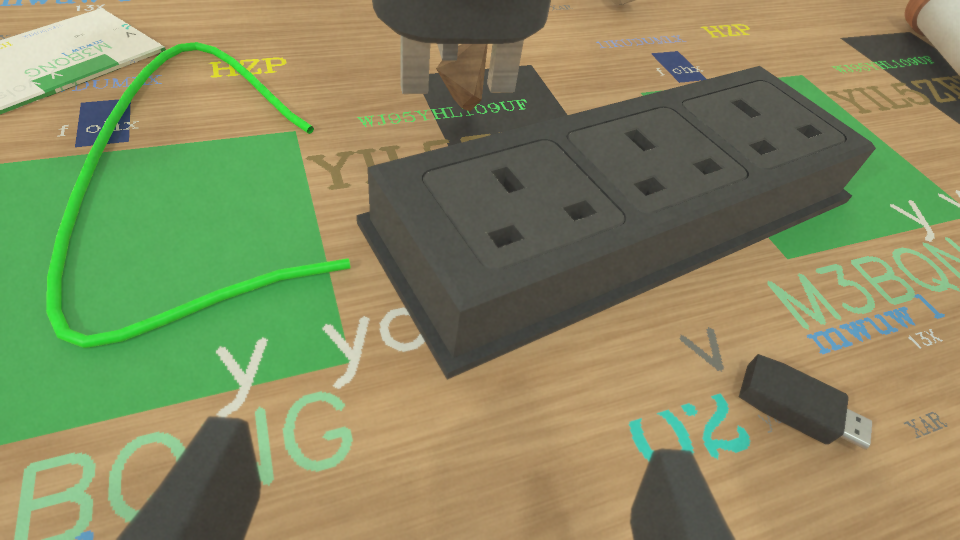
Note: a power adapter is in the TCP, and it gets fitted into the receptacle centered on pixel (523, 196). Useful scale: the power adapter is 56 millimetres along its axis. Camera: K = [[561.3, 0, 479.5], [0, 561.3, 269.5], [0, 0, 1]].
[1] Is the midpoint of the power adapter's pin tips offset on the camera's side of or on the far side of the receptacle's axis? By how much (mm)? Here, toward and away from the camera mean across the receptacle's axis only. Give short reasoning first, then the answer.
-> Lower end at (451, 69), receptacle at (523, 196)
Gap along the axis ≈ 15.6 mm
Pushed straight in, it lands at (447, 119)
Its miss has a component of 64.2 px away from the camera
Scale that way ≈ 2.36 px/mm
Offset = 64.2 / 2.36 = 27.2 mm
Final answer: far side, 27.2 mm
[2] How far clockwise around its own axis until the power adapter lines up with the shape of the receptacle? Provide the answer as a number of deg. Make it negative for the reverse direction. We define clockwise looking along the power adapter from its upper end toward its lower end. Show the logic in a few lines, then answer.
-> Across its lower end, its midline runs from (397, 69) to (504, 69)
Matched to the receptacle, that would run from (401, 79) to (497, 60)
So it's rolled about 18° clockwise
Final answer: -18
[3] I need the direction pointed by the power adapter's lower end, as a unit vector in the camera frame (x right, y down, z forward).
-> [-0.11, 0.64, 0.76]
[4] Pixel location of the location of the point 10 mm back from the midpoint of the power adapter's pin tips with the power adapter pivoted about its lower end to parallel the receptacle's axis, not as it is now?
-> (454, 32)
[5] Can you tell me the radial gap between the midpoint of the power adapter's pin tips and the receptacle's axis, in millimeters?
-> 35.6 mm
